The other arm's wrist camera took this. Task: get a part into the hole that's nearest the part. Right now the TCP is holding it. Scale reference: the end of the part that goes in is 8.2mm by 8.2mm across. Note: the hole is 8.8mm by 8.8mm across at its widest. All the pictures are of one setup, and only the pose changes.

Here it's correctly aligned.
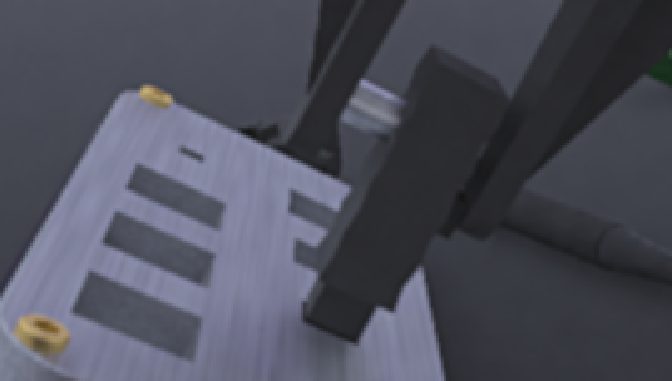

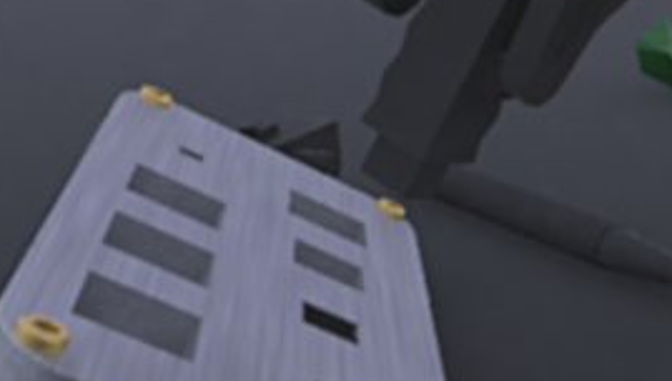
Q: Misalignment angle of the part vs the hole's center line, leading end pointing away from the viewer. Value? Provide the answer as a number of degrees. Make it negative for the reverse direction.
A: 2
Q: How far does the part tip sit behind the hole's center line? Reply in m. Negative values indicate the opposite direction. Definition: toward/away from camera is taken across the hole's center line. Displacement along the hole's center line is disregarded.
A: 0.0040

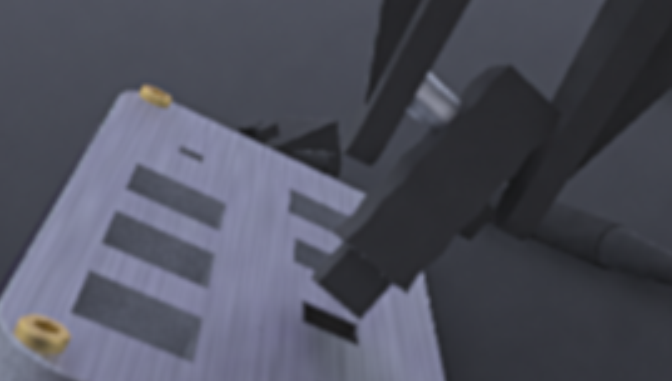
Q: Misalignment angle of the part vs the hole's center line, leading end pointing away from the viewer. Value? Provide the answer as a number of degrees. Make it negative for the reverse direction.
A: -17
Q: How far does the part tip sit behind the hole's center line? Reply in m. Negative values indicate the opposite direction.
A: 0.0010

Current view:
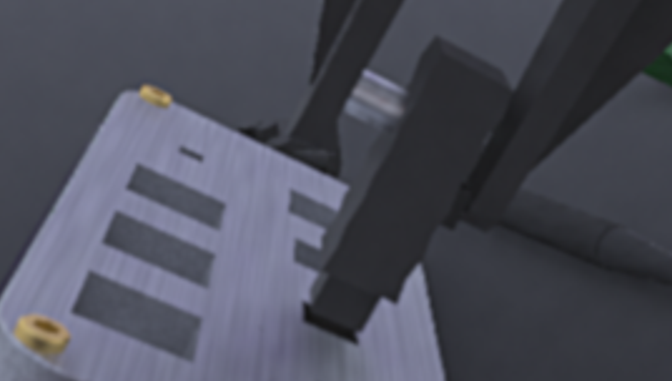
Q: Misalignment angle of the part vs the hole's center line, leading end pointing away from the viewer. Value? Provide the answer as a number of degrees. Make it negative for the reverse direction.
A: 0
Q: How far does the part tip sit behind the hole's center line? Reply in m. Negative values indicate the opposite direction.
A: 0.0000

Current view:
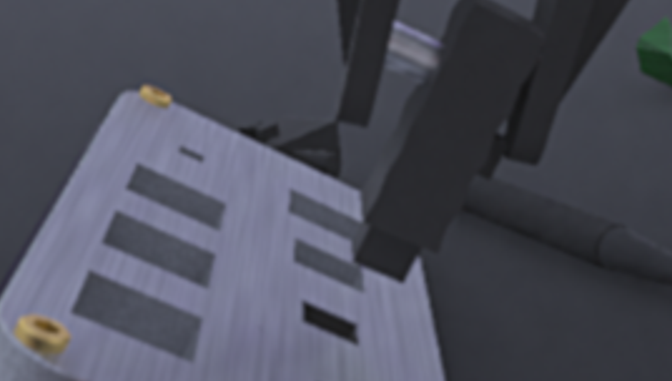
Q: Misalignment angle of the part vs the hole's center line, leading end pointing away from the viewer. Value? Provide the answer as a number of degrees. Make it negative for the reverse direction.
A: 0
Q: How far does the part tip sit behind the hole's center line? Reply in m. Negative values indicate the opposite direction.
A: 0.0044

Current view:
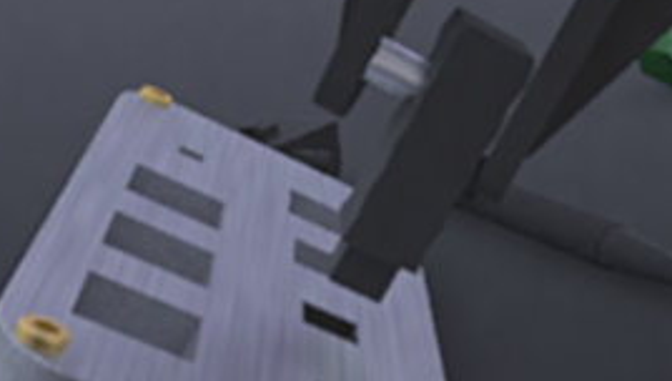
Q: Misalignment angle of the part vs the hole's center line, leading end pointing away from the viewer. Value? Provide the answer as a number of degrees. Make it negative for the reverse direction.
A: 0
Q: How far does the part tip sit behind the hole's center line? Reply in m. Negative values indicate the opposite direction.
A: 0.0000

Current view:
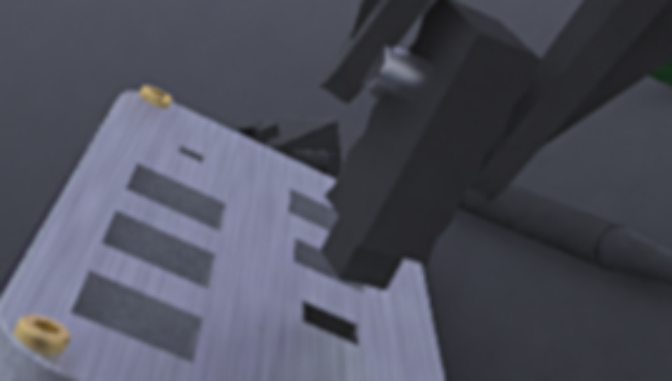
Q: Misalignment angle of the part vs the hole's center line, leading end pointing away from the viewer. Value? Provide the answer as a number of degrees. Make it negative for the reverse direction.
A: 3
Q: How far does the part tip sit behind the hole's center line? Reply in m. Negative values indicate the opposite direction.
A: 0.0039

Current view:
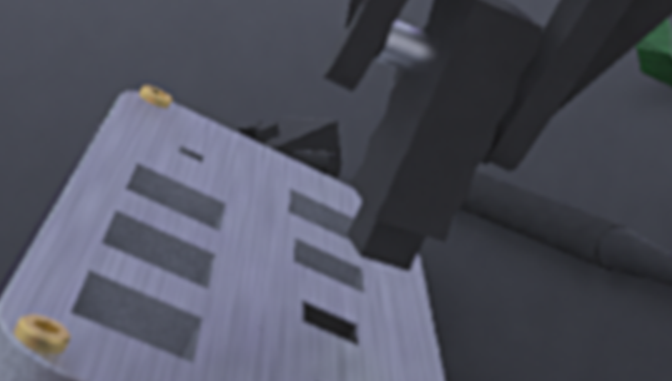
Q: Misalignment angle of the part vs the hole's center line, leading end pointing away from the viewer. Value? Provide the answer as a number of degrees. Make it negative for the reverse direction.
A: 1
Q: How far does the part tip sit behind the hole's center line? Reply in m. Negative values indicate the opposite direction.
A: 0.0079
